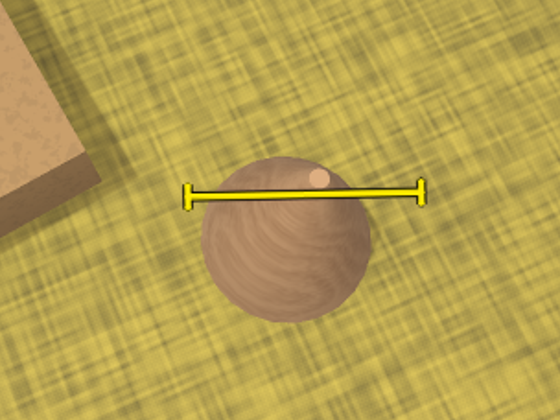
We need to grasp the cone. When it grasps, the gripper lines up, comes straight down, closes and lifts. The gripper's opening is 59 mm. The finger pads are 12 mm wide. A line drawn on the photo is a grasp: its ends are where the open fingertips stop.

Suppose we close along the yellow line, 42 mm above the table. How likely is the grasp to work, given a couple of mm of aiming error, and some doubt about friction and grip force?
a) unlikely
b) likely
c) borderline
b
